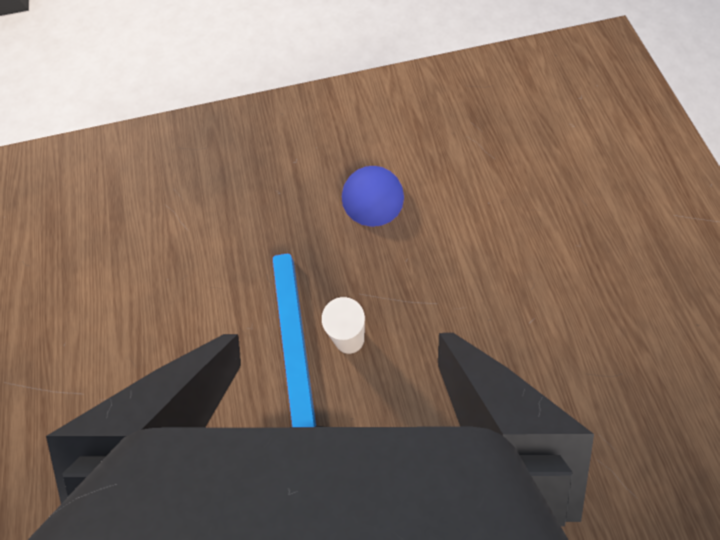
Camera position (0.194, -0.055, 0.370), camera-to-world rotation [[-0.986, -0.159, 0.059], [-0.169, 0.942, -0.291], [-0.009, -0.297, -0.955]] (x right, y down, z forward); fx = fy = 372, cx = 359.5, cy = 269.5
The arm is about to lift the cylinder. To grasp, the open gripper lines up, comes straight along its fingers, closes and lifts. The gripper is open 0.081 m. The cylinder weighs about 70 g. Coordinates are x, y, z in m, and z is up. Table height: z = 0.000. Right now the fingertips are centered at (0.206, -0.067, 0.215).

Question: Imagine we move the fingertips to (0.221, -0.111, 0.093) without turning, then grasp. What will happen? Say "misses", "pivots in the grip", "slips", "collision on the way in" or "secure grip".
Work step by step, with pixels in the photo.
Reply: Open fingertips: (287, 303) and (394, 302)
Their height above the table: 0.093 m
Way in: clear.
The fingers overlap it by 0.028 m from their tips.
Width at the pads: 0.029 m
Once gripped, the pads press on it head-on.
Weight: about 70 g
Center of mass: (346, 329)
The pads can hold that.
Answer: secure grip

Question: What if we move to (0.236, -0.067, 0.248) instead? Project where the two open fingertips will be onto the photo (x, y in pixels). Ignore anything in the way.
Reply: (122, 325) and (368, 323)

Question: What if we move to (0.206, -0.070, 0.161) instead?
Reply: (272, 353) and (419, 352)

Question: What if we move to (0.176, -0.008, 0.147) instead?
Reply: (305, 482) and (458, 481)

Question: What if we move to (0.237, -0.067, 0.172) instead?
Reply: (210, 347) and (364, 346)

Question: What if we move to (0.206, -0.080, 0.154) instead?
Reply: (279, 337) and (420, 336)

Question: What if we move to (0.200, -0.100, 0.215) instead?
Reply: (274, 276) and (461, 274)

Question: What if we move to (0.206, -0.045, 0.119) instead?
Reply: (278, 397) and (405, 397)

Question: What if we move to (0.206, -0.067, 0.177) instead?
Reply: (263, 356) and (423, 355)
